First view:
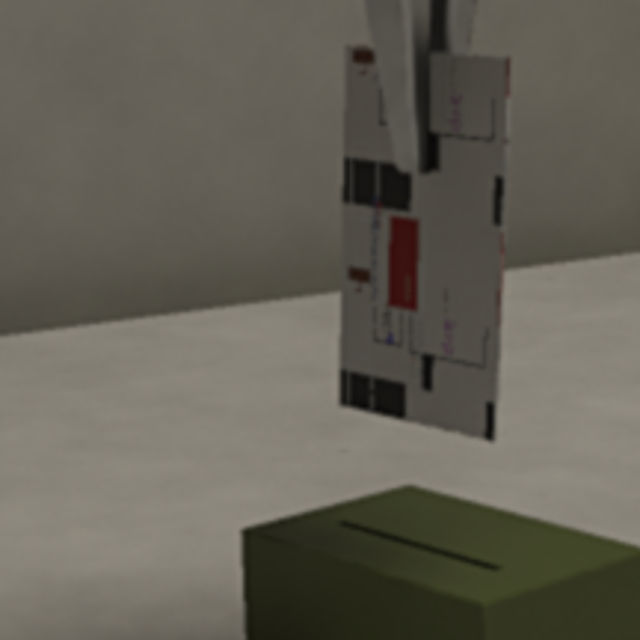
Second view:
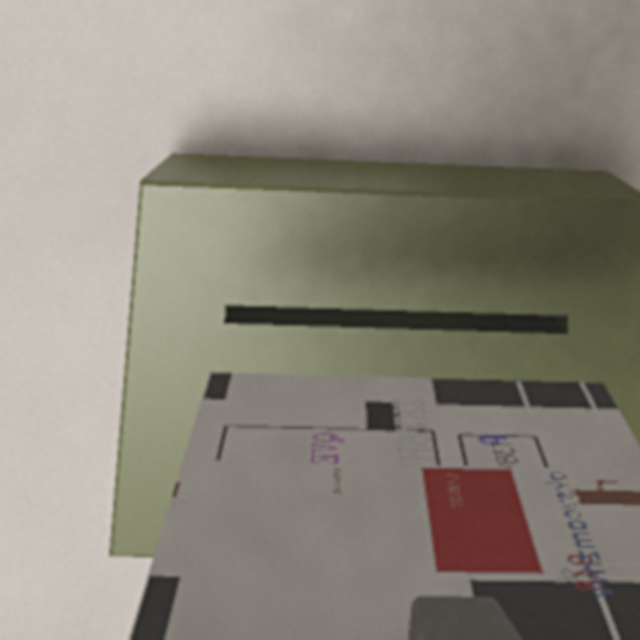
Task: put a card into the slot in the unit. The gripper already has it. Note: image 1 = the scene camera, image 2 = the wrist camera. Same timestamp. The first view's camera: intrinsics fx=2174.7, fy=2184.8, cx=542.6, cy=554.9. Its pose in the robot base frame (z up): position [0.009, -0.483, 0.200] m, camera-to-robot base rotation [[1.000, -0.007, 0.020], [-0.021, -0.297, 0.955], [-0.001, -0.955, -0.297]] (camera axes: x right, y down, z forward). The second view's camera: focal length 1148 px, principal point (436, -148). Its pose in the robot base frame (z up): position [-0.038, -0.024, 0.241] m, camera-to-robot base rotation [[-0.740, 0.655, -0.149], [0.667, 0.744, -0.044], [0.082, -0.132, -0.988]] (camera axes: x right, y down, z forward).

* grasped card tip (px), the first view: (415, 423)
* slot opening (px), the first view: (416, 545)
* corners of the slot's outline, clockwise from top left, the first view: (335, 523), (344, 521), (503, 567), (494, 570)
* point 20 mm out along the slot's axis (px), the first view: (415, 464)
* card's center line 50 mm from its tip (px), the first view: (421, 210)
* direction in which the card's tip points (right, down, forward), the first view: [-0.04, 0.97, 0.25]
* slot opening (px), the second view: (398, 319)
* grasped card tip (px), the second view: (408, 380)
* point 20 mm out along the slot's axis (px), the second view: (404, 356)
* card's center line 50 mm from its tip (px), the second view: (438, 588)
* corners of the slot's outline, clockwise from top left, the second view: (225, 304), (568, 315), (568, 334), (223, 324)
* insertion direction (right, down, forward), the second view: [-0.08, 0.13, 0.99]
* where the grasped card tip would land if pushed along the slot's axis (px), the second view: (398, 320)
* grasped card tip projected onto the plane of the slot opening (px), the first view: (417, 544)

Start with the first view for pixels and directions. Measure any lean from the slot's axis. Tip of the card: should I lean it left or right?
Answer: Right.

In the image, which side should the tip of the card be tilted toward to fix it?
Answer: Right

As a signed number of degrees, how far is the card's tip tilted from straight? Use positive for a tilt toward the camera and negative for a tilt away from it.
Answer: +3°

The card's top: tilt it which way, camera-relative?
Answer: Toward the camera.
